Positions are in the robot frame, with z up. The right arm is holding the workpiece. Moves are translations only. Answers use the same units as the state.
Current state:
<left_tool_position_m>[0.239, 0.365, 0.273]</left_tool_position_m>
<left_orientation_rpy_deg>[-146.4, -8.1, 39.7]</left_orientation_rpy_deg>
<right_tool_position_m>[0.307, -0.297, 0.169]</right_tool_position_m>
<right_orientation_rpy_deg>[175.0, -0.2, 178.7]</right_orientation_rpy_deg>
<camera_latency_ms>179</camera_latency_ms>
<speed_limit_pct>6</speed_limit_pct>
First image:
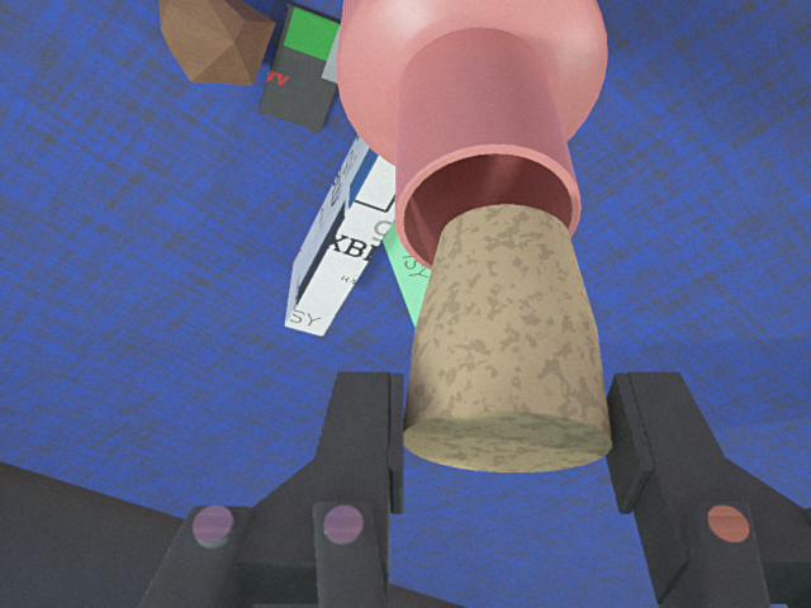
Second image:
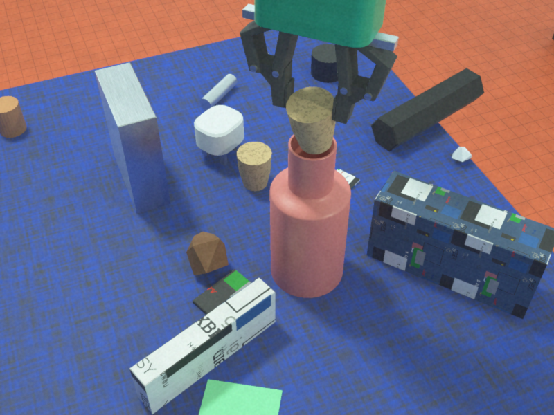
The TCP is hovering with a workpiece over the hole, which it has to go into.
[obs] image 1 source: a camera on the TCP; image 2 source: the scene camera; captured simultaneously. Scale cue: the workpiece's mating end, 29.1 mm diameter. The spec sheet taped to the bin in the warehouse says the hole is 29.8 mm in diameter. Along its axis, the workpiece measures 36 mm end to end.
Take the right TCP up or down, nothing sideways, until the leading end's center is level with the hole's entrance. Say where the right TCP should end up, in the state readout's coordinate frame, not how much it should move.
[0.307, -0.297, 0.165]
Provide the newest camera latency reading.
179 ms
